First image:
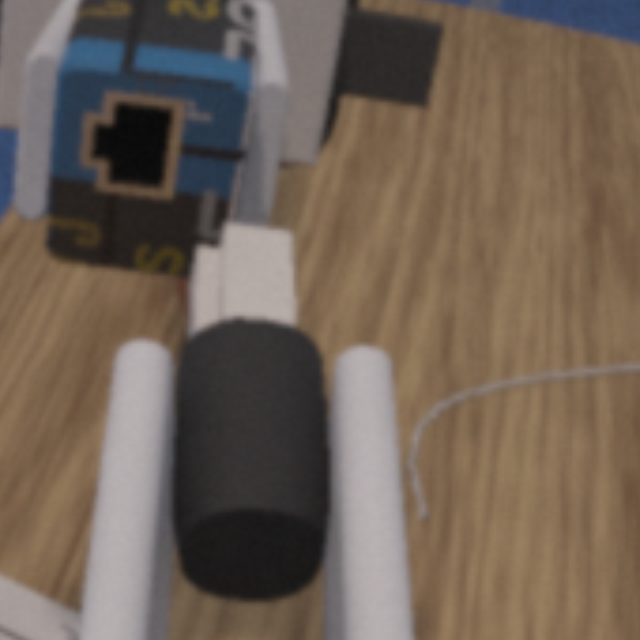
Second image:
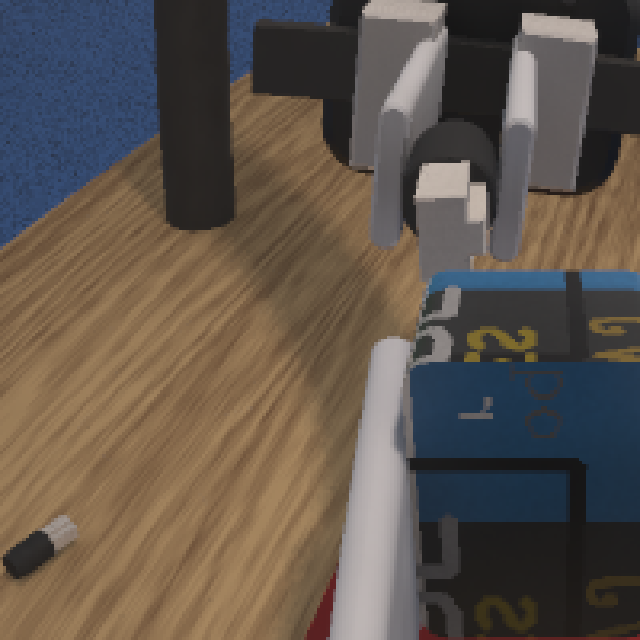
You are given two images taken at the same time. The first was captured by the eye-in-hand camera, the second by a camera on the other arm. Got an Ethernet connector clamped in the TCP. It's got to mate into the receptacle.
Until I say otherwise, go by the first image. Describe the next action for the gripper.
Move the Ethernet connector 13 mm to the left and 4 mm away from the viewer. Then slide it straight in.
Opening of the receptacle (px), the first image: (139, 146)
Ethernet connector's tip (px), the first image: (247, 270)
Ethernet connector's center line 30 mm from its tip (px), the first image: (251, 490)
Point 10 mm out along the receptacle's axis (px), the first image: (131, 194)
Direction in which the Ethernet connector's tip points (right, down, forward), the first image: [-0.01, -0.75, 0.66]
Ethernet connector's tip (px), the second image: (443, 239)
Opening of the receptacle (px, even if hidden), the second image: (547, 359)
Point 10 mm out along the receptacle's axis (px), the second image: (546, 320)
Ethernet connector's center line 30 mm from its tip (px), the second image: (452, 170)
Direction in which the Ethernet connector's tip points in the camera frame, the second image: [0.03, 0.54, -0.84]
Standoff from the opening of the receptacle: 26 mm
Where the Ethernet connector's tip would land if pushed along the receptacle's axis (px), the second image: (423, 325)
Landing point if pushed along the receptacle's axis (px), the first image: (253, 132)
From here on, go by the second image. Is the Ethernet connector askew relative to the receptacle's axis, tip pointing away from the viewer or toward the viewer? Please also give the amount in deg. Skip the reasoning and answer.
Away, 1°
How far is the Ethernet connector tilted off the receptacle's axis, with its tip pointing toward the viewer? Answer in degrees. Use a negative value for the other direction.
-1
